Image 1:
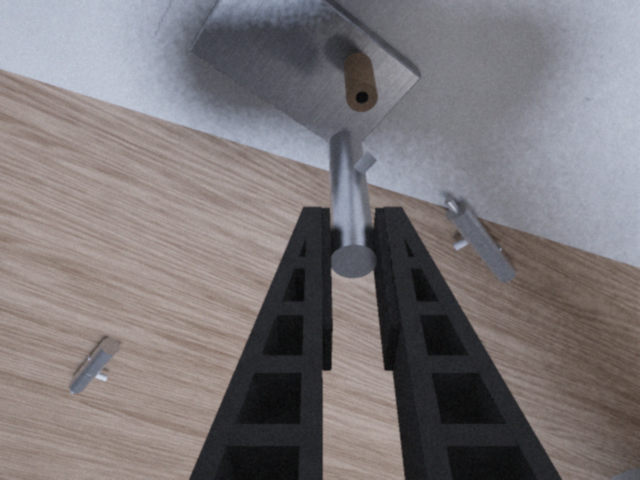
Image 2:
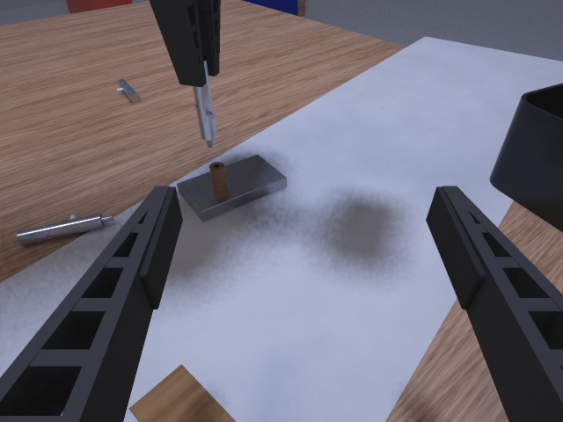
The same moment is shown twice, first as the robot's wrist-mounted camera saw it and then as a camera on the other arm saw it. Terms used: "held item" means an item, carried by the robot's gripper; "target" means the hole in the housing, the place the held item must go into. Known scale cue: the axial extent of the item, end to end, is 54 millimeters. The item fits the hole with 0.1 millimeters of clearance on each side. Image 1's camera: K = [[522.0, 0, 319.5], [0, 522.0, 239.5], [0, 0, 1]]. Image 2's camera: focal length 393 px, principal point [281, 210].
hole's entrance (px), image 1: [362, 97]
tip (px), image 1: [344, 132]
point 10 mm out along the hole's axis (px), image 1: [364, 113]
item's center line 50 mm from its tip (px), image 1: [352, 248]
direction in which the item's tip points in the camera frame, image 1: [0.00, -0.66, 0.75]
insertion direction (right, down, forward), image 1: [0.00, -0.66, 0.75]
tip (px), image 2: [210, 146]
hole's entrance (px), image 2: [216, 165]
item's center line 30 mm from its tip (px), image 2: [203, 101]
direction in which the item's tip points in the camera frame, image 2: [0.02, 0.77, 0.64]
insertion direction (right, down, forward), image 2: [0.02, 0.77, 0.64]
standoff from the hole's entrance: 10.3 mm
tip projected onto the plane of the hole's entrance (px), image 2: [212, 160]
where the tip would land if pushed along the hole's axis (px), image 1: [343, 115]

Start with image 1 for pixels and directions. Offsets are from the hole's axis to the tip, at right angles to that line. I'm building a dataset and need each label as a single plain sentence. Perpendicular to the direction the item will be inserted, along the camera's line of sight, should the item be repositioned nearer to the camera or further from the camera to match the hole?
It should be repositioned nearer to the camera.

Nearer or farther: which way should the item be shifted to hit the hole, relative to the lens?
Nearer

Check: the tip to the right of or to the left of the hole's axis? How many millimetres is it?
left, 6.2 mm

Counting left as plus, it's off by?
6.2 mm

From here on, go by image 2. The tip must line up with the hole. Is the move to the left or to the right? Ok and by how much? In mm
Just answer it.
right, 2.4 mm

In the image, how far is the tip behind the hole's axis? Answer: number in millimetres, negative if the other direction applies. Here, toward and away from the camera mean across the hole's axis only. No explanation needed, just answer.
+7.7
